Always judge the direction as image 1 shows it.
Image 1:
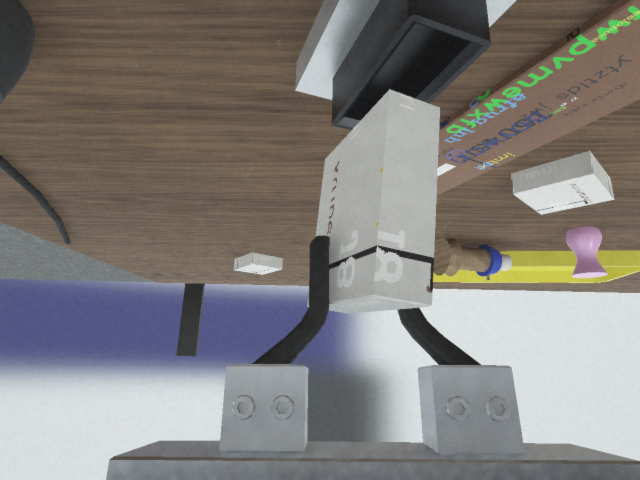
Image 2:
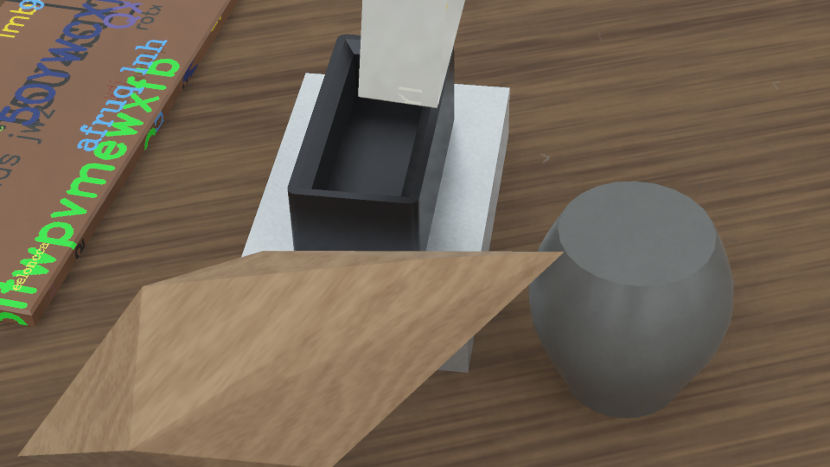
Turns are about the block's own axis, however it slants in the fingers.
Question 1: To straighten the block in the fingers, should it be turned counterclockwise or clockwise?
Counterclockwise
